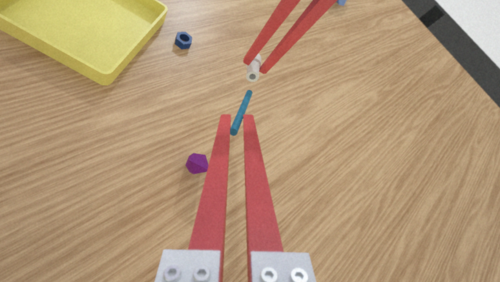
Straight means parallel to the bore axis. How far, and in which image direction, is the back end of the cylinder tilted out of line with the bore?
6.6° to the left

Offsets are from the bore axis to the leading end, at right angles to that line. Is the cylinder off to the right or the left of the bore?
It's off to the left.

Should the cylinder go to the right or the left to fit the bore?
It should go to the right.

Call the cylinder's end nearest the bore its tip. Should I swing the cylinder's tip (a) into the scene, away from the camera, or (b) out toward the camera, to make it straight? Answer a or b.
b
